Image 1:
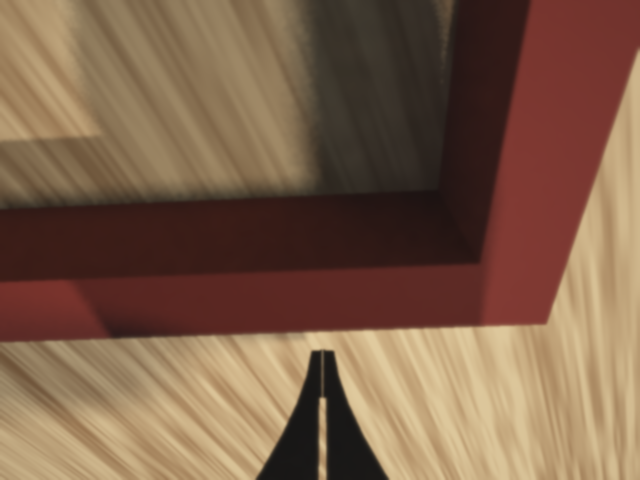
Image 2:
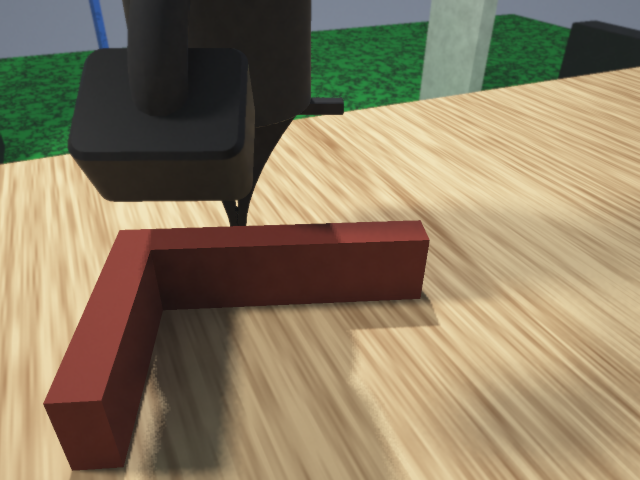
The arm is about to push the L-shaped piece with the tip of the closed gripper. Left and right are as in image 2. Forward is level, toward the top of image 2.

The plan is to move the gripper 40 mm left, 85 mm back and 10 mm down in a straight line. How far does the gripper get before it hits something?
About 39 mm
